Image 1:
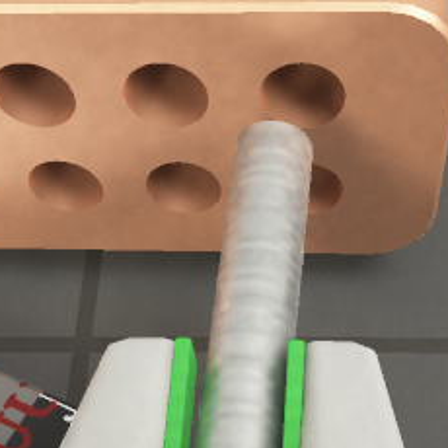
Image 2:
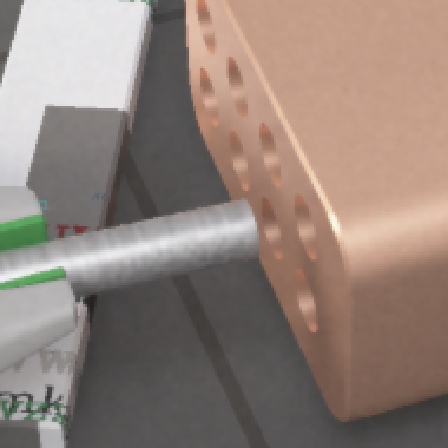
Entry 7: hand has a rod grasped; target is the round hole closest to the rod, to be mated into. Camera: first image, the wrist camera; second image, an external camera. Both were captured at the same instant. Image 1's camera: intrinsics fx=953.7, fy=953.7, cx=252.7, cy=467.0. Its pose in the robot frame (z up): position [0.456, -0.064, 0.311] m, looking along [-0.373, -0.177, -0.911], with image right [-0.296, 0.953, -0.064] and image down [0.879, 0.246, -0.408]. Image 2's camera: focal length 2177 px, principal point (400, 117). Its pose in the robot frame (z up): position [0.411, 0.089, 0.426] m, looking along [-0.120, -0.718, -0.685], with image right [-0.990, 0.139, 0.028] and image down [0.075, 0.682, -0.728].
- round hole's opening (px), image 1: (302, 97)
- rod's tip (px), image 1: (274, 149)
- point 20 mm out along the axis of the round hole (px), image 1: (290, 279)
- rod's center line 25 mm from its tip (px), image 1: (246, 394)
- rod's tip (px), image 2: (250, 228)
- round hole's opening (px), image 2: (305, 227)
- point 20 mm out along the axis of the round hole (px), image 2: (137, 270)
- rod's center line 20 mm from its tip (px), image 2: (78, 266)
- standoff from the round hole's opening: 5.9 mm
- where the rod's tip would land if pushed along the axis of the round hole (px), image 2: (299, 215)
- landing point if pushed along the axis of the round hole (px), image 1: (278, 99)
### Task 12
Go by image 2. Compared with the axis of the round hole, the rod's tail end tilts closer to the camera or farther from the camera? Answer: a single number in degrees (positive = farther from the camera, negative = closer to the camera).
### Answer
0
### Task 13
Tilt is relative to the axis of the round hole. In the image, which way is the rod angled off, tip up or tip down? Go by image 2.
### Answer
Tip down
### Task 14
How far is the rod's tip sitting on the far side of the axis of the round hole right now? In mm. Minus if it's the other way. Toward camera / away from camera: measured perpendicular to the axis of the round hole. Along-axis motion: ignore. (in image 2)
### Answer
+1.7
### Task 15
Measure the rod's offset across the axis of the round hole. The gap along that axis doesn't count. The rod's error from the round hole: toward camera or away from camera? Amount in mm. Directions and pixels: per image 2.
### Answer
Away from camera, 1.7 mm.
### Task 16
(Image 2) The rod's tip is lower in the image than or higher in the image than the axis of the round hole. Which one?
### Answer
higher
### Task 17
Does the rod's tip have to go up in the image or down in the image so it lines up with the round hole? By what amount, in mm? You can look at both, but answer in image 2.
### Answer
down, 1.4 mm
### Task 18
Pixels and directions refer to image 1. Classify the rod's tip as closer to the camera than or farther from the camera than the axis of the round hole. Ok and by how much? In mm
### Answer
farther, 0.5 mm
